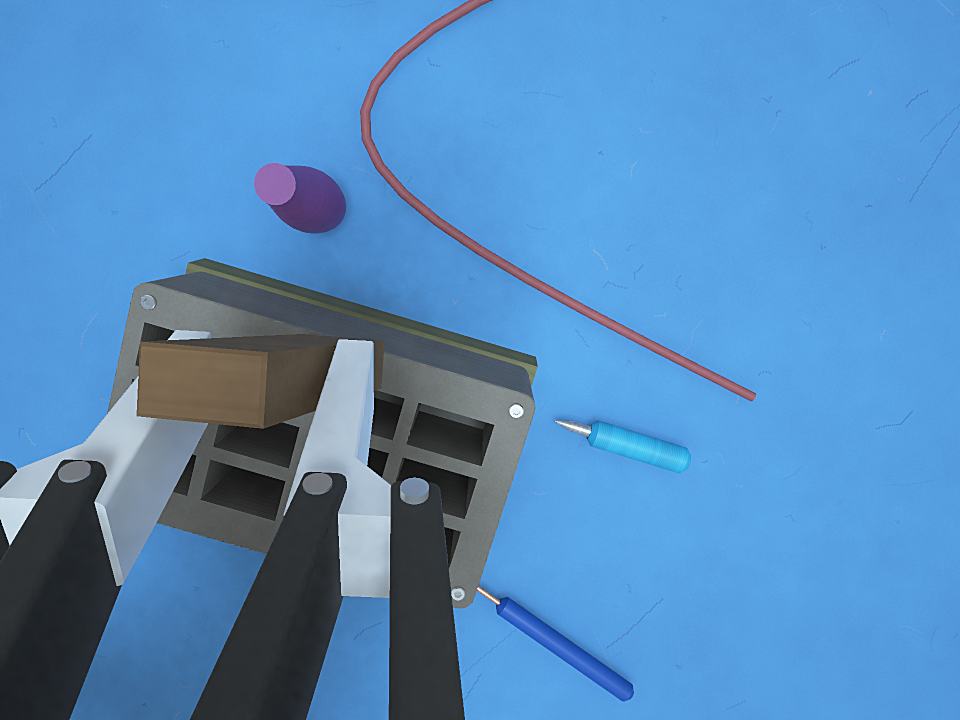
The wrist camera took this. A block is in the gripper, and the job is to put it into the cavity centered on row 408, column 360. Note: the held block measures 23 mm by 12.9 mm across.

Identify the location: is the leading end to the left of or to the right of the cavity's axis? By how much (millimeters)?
left, 1 mm
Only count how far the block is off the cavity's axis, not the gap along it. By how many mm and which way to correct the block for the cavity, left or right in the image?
1 mm right
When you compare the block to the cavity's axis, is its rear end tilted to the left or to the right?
left
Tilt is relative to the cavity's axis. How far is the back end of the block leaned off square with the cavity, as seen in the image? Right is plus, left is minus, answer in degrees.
-7°
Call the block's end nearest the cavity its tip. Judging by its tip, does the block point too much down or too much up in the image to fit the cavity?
down
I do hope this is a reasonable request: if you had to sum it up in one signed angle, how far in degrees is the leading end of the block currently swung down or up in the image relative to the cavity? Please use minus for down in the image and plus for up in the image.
-8°
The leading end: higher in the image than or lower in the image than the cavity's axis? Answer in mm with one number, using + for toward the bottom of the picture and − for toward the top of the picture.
-18
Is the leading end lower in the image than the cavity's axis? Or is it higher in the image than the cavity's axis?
higher
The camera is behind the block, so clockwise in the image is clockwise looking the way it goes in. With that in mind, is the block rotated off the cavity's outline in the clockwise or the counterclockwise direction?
It's rotated off in the counterclockwise direction.
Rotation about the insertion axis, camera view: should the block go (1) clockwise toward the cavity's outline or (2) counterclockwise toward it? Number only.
1
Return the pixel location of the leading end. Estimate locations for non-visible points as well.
[342, 360]
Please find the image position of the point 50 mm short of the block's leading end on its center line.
[266, 373]
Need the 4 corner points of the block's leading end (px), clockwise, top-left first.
[305, 336], [382, 342], [379, 385], [303, 378]
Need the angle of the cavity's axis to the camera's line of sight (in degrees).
18 deg
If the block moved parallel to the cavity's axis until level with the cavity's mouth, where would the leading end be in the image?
[353, 349]
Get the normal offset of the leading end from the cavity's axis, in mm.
18 mm
